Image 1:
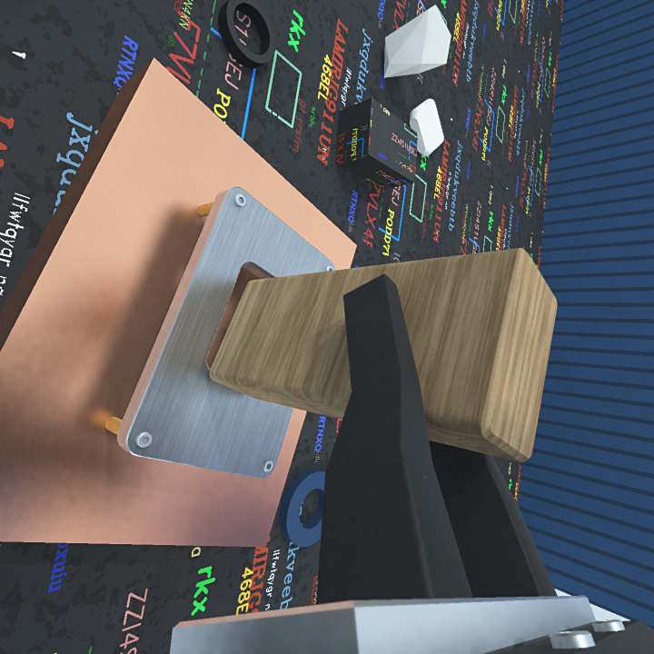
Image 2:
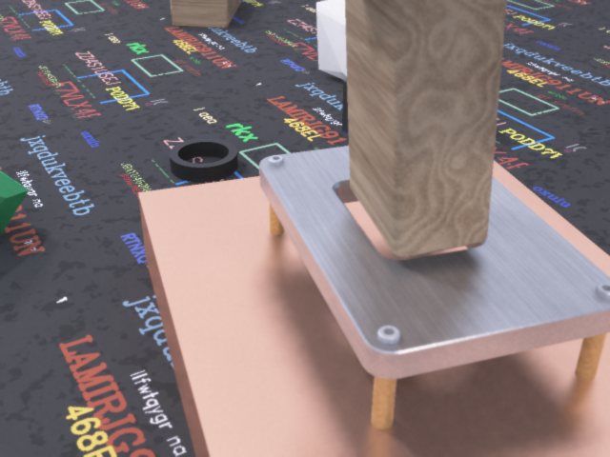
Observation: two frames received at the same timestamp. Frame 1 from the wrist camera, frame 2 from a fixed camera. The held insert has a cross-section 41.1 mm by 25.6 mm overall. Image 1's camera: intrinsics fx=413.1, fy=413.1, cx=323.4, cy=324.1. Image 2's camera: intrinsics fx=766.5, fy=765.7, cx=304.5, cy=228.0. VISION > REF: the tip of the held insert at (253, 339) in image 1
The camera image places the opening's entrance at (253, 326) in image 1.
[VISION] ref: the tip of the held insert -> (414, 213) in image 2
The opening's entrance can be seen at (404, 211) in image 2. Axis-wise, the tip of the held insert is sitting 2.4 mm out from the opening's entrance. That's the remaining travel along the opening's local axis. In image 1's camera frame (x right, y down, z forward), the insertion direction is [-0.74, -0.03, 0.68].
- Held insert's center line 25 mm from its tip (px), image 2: (416, 129)
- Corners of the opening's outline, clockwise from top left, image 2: (331, 183), (417, 171), (488, 243), (388, 260)

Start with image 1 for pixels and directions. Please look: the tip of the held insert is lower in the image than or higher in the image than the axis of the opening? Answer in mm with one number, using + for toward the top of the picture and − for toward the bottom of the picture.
-5.3

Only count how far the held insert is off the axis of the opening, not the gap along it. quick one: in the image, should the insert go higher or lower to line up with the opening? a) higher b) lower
a
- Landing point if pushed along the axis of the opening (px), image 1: (249, 339)
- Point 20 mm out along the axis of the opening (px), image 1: (288, 328)
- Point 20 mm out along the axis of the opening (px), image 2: (410, 146)
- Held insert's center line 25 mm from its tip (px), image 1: (294, 342)

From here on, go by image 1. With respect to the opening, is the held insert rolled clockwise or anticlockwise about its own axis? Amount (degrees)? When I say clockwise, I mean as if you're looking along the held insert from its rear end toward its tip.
3° clockwise

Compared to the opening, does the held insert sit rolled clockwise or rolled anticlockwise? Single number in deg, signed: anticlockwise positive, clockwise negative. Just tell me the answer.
-3

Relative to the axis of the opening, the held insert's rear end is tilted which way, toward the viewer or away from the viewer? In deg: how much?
4° toward

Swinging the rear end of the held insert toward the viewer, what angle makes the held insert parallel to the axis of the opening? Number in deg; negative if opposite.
-4
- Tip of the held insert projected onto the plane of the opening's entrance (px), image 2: (413, 220)
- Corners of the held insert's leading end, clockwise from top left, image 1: (249, 281), (291, 309), (257, 396), (209, 375)

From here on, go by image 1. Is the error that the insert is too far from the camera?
No
